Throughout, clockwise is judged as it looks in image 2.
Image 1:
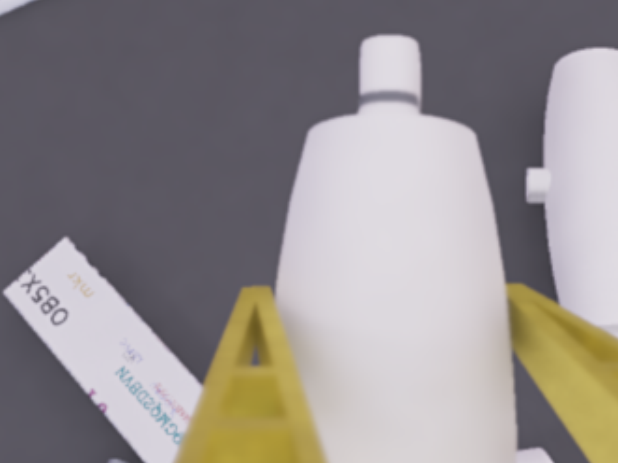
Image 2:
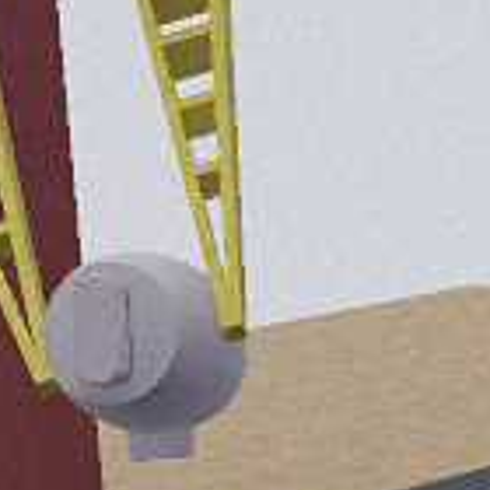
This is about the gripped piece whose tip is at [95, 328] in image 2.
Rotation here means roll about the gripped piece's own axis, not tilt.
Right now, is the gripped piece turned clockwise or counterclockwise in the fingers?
Clockwise
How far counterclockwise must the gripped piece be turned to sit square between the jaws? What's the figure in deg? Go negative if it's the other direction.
13
